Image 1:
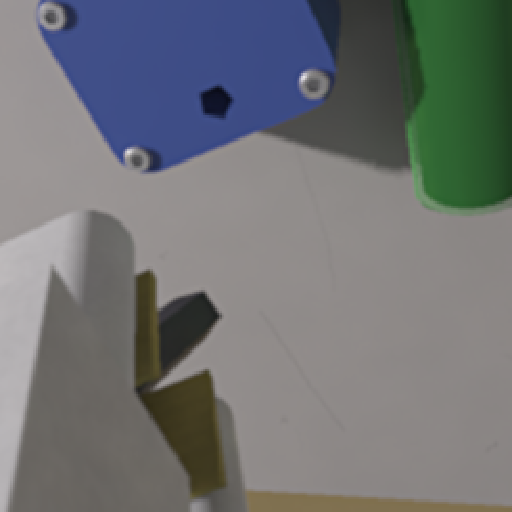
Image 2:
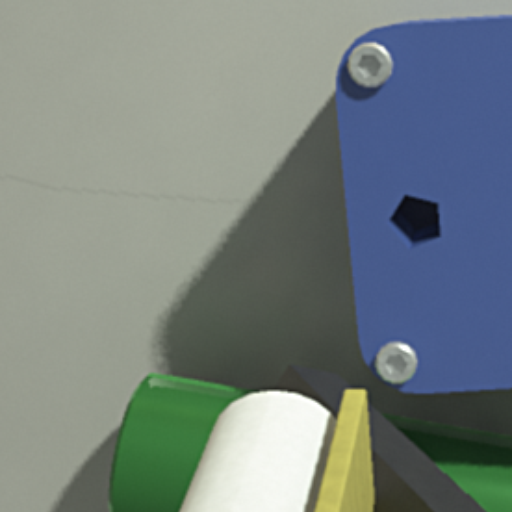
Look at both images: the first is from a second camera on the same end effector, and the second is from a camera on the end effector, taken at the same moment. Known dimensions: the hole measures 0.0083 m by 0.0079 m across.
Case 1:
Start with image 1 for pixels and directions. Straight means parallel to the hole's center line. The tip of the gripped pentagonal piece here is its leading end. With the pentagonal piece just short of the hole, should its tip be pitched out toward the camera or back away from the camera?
Out toward the camera
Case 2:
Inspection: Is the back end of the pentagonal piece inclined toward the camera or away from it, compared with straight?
The back end is inclined 18° toward the camera.
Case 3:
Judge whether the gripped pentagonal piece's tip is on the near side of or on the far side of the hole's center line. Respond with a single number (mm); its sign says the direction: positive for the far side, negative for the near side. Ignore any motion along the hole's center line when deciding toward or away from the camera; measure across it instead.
1.4
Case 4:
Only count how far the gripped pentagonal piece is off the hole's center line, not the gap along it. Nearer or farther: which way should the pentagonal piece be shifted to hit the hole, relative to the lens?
Nearer
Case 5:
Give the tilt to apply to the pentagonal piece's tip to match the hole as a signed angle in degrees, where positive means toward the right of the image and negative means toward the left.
-15°
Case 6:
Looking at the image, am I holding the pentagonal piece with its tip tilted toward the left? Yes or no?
No
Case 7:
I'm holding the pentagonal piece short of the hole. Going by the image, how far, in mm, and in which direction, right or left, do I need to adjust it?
8.5 mm, left
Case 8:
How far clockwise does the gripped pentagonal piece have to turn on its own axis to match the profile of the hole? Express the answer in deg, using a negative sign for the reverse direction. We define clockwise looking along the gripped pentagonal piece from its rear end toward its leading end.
-3
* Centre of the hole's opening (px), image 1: (216, 102)
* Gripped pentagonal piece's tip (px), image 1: (196, 314)
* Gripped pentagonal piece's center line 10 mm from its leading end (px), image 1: (174, 332)
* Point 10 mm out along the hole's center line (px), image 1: (209, 121)
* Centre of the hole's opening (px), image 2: (416, 221)
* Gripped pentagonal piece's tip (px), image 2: (303, 401)
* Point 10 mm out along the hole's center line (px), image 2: (411, 233)
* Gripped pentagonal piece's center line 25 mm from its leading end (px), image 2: (383, 486)
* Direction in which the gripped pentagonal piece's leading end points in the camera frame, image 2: [-0.41, -0.23, 0.88]
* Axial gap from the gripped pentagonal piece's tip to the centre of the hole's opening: 71.1 mm
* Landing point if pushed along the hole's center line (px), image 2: (373, 258)
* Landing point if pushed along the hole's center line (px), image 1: (250, 119)
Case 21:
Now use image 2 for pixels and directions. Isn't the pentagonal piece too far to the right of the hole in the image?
No
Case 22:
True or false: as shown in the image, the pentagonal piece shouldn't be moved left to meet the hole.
True
